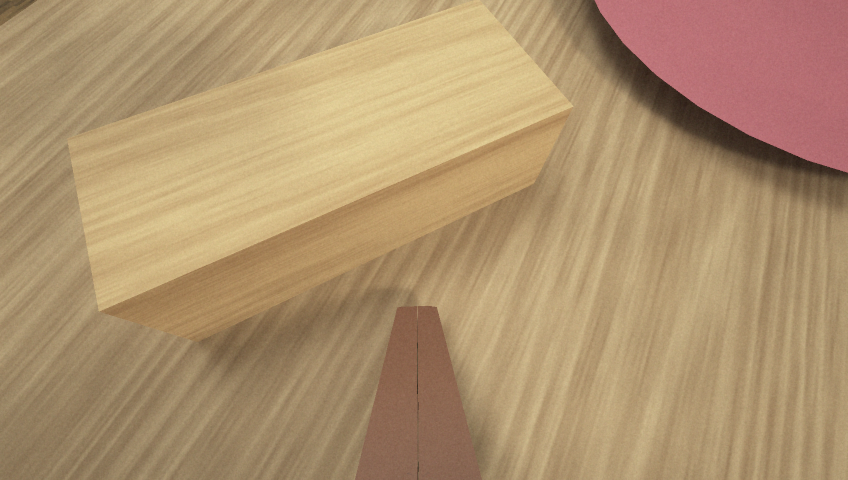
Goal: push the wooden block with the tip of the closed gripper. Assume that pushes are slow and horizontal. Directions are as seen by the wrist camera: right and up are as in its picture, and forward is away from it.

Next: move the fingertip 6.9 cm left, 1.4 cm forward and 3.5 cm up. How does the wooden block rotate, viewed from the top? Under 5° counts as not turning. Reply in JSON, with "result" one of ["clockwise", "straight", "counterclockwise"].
{"result": "clockwise"}
